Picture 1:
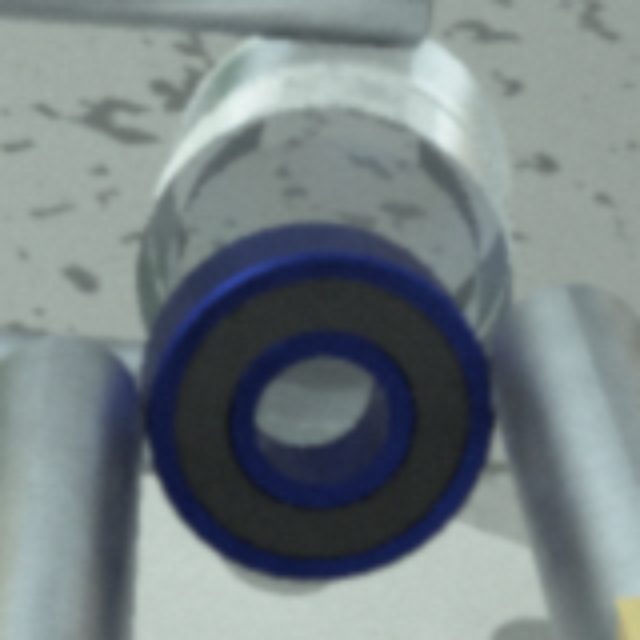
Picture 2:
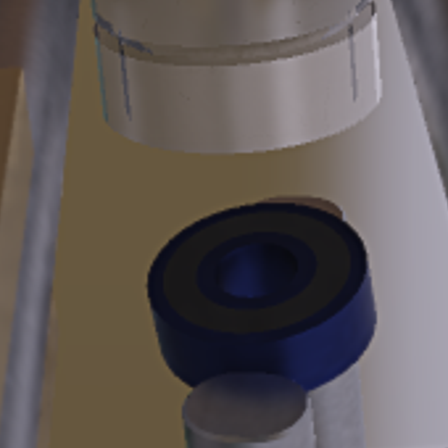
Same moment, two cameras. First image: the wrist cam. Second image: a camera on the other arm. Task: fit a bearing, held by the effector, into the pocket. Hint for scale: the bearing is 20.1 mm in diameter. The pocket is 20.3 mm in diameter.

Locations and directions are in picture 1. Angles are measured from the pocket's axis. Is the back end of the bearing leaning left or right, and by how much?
Right, 10°

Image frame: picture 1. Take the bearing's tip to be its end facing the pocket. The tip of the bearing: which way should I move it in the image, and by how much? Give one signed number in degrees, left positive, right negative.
-10°

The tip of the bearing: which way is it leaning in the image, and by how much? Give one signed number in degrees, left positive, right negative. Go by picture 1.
10°

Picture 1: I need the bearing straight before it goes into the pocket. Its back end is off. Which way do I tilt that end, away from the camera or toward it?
Away from the camera.

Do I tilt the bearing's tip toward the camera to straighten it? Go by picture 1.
Yes.

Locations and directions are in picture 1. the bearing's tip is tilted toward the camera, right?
no
